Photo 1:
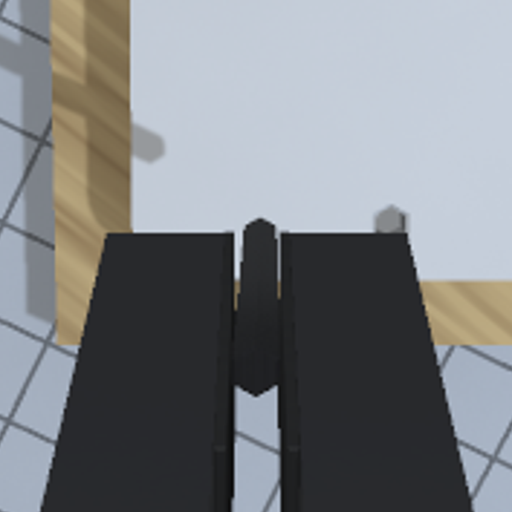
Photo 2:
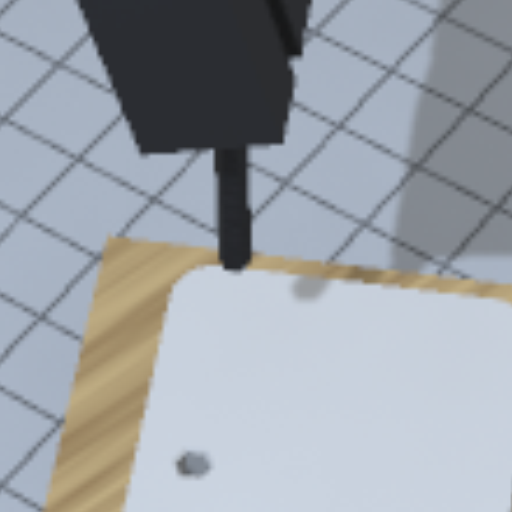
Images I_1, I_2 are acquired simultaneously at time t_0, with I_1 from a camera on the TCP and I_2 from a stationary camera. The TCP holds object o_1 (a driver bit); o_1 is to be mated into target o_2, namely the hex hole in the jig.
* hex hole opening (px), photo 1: (390, 224)
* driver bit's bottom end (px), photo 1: (260, 234)
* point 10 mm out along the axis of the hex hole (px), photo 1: (397, 236)
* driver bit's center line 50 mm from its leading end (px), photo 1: (256, 342)
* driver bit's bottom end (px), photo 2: (235, 261)
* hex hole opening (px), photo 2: (193, 462)
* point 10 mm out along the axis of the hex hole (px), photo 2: (193, 423)
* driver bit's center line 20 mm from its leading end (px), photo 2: (232, 176)
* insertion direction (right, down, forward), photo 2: [0.06, 0.64, 0.76]
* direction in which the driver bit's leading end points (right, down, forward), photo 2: [0.09, 0.65, 0.75]
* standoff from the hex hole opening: 26 mm
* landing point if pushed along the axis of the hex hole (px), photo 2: (233, 364)
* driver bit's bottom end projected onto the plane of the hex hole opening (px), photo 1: (259, 204)
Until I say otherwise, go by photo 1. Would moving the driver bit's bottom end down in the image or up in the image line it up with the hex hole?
down
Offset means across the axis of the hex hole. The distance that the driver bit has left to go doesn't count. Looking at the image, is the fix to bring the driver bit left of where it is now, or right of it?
The fix is to bring it right.
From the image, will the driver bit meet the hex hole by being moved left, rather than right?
No
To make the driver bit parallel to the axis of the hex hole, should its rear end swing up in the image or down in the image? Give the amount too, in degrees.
up, 2 degrees
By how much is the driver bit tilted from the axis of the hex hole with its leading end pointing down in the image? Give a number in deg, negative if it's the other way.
-2
